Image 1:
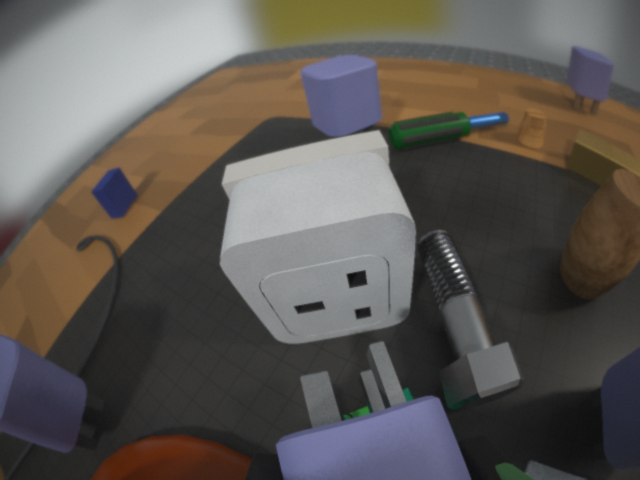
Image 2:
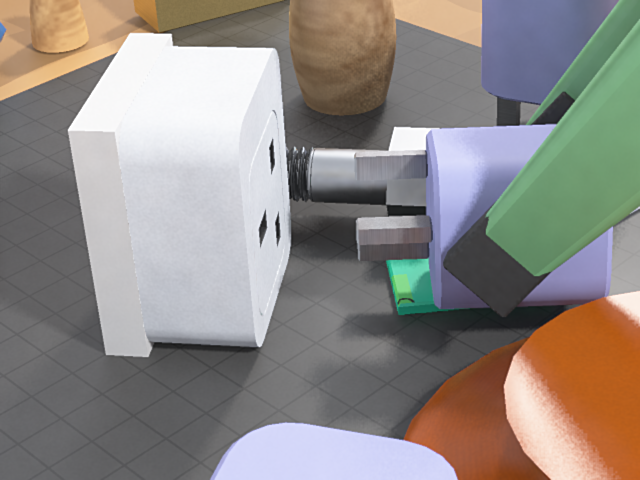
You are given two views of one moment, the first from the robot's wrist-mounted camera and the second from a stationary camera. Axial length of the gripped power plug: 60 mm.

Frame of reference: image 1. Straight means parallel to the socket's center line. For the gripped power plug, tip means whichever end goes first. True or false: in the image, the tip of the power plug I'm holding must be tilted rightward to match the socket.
True
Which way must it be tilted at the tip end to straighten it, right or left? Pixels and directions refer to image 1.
right
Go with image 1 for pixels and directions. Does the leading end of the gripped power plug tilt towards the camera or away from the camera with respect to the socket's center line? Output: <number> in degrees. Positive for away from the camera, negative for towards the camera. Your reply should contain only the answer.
1
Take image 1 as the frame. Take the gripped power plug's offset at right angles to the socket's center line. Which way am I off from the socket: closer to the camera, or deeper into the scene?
Deeper into the scene.
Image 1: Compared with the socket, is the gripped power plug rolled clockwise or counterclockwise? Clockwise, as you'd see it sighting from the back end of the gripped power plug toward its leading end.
Clockwise
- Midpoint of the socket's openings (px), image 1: (332,303)
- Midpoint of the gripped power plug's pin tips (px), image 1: (338,369)
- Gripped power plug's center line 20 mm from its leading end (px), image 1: (357,432)
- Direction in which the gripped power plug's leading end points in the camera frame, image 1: [-0.24, -0.71, 0.66]
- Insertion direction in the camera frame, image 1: [-0.11, -0.75, 0.66]
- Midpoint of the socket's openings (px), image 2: (268,212)
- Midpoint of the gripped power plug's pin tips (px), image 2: (356,220)
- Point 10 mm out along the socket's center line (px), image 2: (307,213)
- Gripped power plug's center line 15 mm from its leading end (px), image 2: (416,218)
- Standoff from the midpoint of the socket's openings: 22.4 mm
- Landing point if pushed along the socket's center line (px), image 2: (268,217)
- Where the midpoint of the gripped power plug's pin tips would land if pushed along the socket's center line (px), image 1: (329,305)
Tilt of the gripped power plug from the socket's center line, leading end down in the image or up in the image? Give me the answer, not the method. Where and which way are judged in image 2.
Down
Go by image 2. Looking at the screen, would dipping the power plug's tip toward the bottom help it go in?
No
